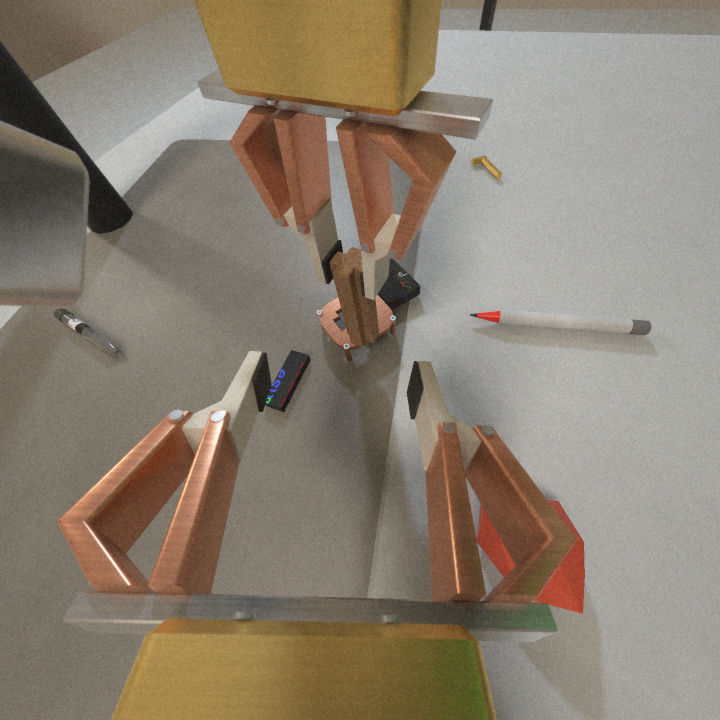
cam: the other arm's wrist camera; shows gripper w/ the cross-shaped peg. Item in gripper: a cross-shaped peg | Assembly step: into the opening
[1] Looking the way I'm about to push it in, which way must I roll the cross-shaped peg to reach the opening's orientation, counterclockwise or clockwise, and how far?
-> Clockwise, 29°.
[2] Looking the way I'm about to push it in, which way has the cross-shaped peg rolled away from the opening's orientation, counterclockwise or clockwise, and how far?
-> Counterclockwise, 29°.
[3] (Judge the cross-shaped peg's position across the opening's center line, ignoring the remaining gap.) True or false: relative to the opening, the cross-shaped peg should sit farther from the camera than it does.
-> True
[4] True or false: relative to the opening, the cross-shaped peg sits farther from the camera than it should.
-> False
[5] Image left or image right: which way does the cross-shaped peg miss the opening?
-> Image right
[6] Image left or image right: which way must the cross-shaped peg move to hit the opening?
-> Image left
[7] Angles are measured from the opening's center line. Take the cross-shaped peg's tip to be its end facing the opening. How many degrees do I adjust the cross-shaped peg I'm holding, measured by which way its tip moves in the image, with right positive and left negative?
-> -2°
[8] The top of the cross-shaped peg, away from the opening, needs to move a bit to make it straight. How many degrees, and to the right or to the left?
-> 2° to the right
